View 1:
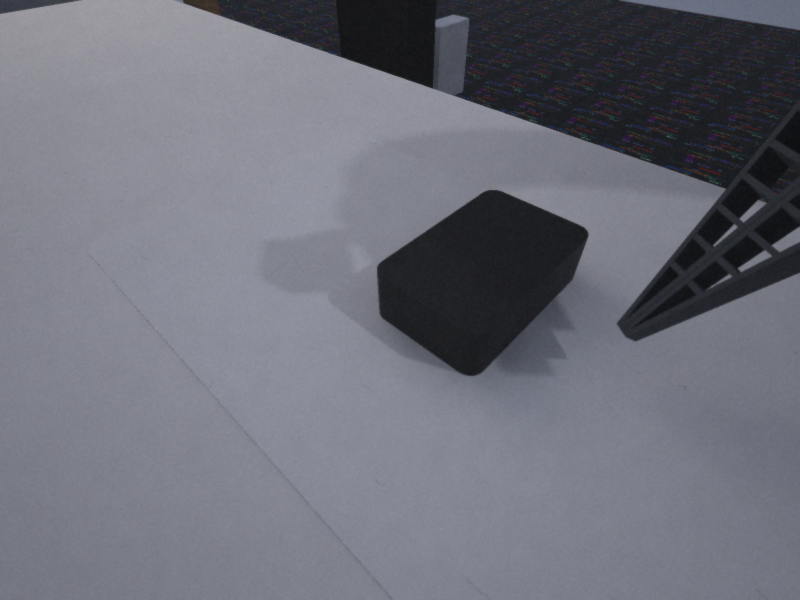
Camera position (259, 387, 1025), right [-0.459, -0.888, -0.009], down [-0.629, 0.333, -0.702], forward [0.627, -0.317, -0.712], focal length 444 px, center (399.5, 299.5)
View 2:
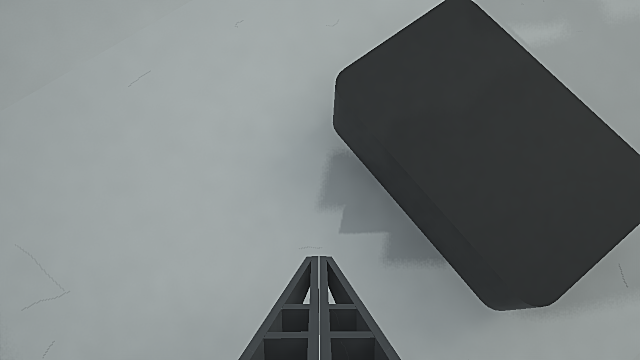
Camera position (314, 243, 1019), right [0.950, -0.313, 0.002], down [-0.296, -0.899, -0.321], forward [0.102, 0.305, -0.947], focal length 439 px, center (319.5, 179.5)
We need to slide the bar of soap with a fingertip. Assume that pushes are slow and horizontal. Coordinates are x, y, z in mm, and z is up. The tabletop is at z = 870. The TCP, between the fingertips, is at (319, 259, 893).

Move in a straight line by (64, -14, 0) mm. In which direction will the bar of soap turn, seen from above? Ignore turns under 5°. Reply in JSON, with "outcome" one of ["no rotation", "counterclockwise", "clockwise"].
{"outcome": "counterclockwise"}

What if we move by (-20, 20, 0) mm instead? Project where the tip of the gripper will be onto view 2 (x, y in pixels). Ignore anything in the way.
(233, 222)

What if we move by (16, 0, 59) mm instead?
(410, 187)

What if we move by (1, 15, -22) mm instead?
(307, 234)
